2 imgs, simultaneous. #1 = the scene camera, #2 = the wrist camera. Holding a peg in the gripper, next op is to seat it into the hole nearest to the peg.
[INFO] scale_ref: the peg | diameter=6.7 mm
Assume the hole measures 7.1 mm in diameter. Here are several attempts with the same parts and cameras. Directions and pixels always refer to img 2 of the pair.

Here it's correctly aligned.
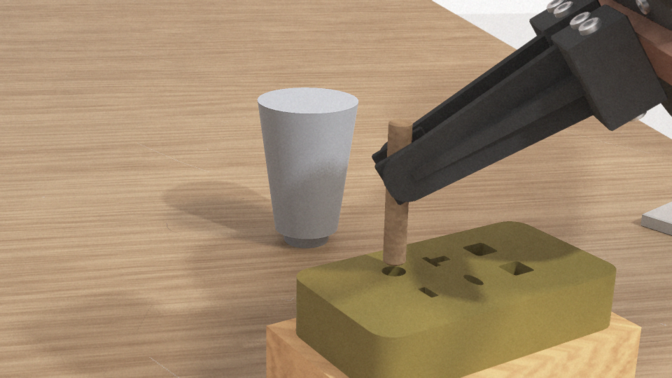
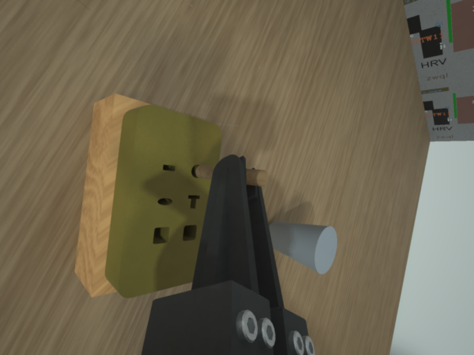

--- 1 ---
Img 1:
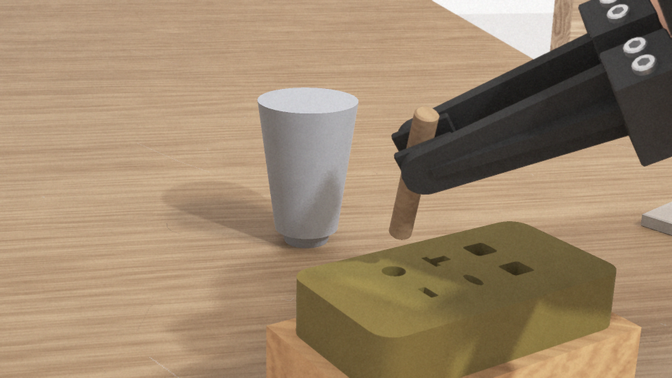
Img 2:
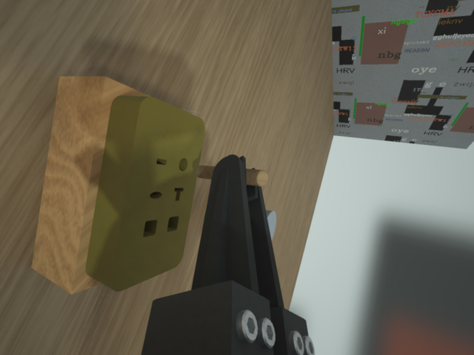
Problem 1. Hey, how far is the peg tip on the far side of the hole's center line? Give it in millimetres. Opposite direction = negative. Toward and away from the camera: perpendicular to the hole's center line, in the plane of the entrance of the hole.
0.3

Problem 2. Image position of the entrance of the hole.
(183, 164)

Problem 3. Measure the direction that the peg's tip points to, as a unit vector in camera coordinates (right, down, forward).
[-0.70, -0.08, 0.71]
